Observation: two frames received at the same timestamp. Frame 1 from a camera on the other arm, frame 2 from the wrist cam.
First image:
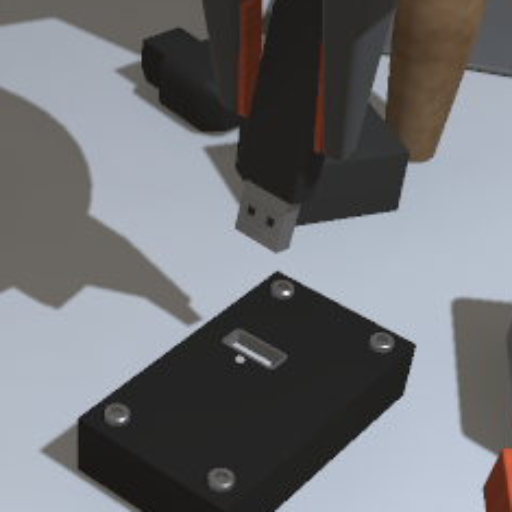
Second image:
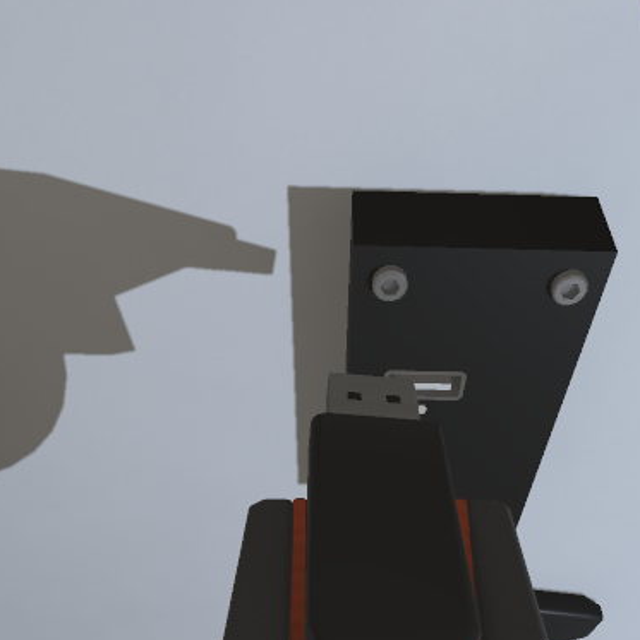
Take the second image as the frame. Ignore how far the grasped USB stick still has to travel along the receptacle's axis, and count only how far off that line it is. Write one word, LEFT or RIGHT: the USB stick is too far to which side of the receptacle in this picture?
LEFT
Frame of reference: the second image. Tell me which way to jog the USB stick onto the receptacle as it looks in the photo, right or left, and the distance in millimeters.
Right, 8.3 millimeters
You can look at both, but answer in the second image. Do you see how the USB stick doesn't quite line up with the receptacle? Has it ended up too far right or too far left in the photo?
It's ended up too far left.
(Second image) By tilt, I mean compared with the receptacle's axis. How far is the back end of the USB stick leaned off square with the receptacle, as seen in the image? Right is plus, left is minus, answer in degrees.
2°
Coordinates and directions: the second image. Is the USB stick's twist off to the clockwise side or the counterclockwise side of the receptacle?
clockwise
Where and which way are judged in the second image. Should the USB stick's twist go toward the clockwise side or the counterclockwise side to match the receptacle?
counterclockwise
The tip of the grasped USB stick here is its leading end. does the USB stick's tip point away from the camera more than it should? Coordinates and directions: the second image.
yes
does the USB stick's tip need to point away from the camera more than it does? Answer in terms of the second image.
no
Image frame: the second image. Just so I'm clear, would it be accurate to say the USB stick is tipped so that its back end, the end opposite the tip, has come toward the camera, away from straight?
Yes
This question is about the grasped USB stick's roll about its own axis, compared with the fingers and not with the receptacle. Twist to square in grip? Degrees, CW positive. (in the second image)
-5°
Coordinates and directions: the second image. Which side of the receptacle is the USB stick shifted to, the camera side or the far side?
The camera side, 14.6 mm.
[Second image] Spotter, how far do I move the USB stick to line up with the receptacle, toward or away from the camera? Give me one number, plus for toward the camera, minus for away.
-14.6 mm
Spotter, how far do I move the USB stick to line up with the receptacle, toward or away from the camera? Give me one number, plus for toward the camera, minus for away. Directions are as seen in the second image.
-14.6 mm
